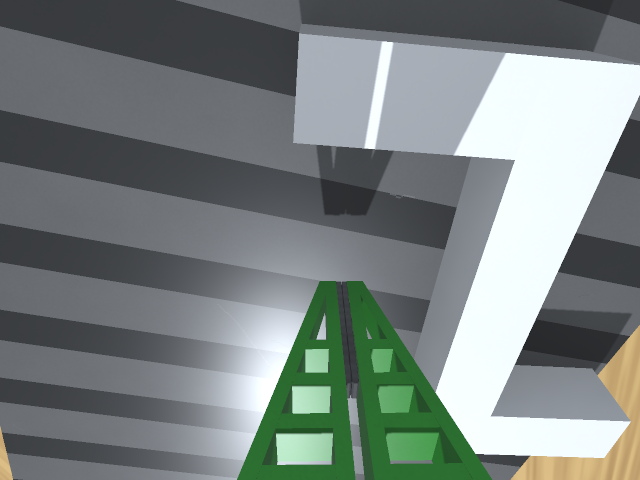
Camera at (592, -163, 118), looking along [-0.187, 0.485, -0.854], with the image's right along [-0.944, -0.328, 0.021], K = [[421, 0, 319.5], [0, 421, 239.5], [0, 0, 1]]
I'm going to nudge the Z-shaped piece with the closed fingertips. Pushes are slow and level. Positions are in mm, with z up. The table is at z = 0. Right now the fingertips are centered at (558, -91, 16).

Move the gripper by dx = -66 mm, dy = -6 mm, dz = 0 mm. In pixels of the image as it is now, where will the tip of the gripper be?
(535, 323)

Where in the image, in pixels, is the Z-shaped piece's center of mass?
(485, 288)

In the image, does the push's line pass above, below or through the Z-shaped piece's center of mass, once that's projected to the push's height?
Below it

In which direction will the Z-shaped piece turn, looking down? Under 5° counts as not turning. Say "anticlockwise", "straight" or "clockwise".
anticlockwise

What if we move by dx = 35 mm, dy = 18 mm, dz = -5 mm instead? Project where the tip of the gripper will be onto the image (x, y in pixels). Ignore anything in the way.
(216, 293)

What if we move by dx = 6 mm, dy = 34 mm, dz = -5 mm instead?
(291, 347)

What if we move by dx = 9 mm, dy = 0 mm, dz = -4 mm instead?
(312, 273)

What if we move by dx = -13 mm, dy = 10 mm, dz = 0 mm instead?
(367, 321)
